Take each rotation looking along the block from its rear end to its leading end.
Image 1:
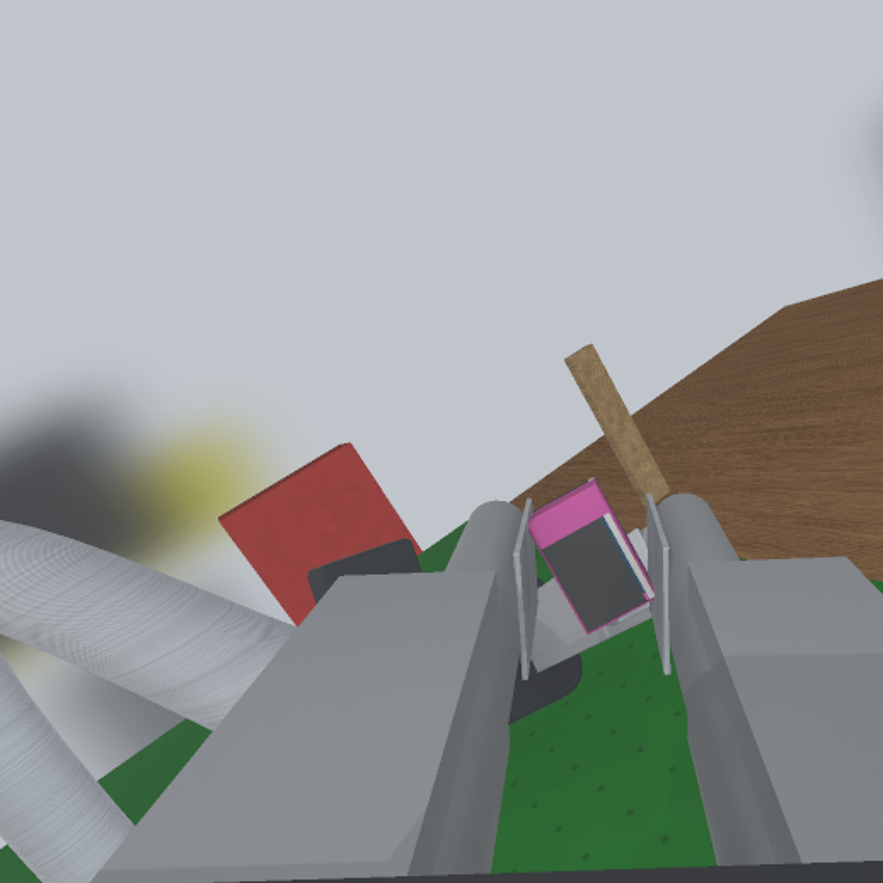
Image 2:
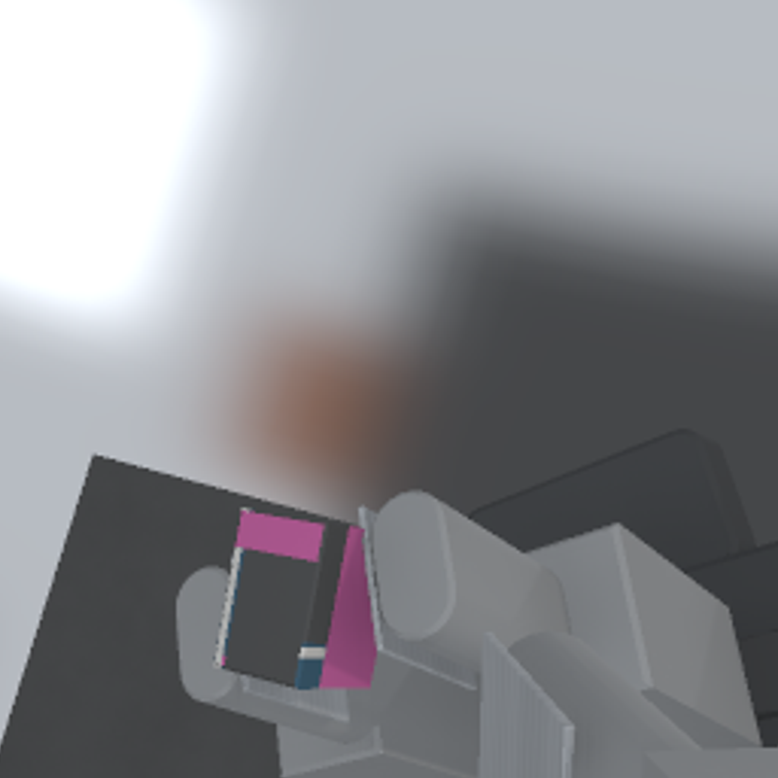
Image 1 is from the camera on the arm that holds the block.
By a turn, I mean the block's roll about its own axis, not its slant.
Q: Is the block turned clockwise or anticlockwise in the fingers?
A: anticlockwise
